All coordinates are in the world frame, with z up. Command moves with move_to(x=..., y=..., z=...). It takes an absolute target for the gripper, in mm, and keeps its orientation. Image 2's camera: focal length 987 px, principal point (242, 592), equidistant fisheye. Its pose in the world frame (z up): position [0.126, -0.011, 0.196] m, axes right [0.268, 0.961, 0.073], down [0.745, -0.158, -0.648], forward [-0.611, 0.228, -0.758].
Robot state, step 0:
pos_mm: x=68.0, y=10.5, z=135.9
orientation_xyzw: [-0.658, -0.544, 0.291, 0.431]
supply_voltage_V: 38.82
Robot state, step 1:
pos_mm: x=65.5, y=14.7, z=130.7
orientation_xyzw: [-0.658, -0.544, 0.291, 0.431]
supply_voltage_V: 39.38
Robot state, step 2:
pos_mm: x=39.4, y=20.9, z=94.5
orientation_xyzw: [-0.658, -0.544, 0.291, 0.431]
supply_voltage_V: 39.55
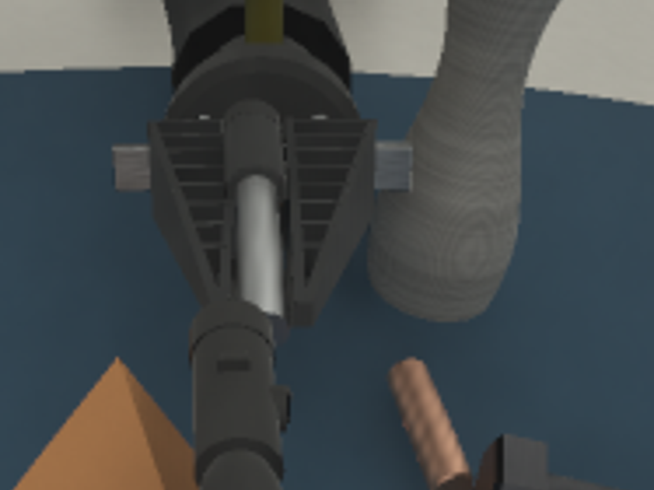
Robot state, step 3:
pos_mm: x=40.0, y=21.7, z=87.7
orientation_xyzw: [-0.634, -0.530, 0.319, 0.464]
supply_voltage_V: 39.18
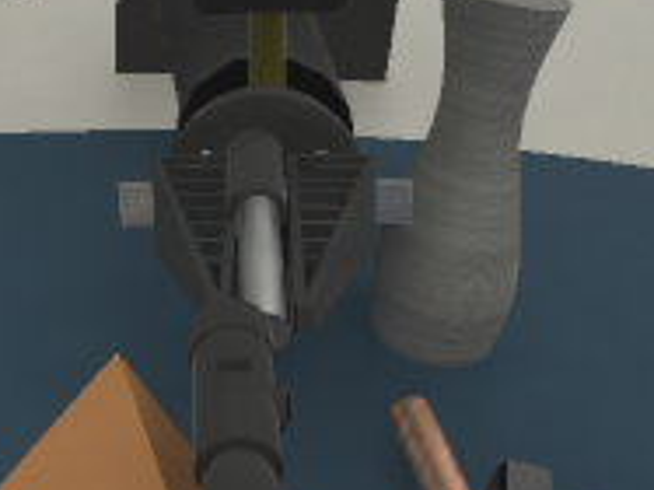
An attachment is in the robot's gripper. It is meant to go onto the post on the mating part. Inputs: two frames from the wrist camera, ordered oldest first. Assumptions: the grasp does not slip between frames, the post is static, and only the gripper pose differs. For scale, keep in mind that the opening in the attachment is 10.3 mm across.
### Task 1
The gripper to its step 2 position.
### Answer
move_to(x=39.4, y=20.9, z=94.5)

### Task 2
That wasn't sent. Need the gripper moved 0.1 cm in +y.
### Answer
move_to(x=40.0, y=22.7, z=87.7)
